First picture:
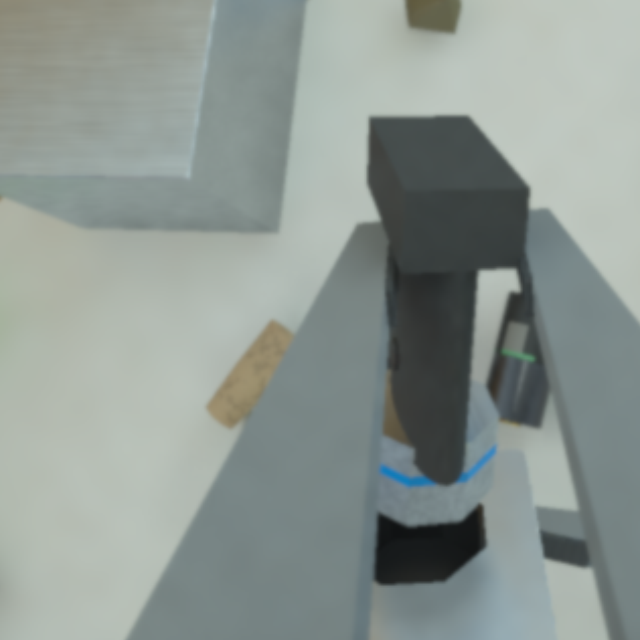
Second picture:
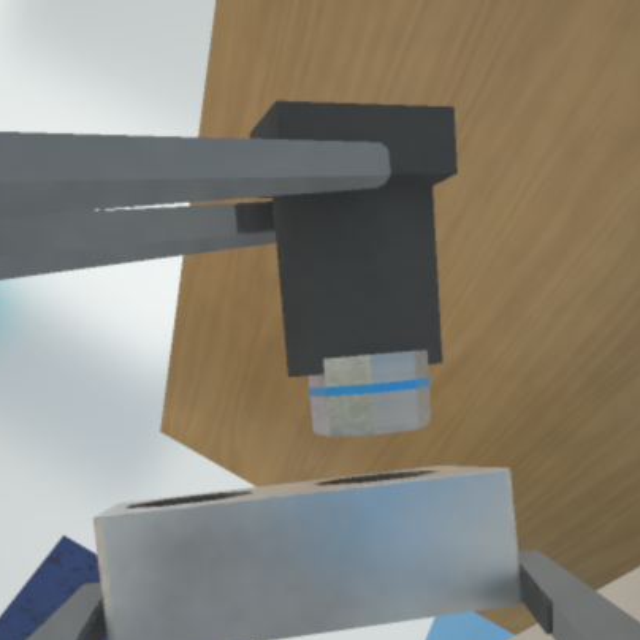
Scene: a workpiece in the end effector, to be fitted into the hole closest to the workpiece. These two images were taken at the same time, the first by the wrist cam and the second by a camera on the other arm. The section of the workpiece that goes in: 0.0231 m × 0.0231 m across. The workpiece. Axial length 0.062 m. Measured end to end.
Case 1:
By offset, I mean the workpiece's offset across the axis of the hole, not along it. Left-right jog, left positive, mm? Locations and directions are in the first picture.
2.2 mm
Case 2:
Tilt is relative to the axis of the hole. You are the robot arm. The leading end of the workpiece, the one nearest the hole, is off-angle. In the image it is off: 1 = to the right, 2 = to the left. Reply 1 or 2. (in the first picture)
2
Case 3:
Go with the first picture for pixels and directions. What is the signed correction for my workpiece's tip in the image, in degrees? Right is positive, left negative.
6°
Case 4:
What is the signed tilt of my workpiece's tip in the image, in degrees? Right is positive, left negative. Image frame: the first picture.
-6°
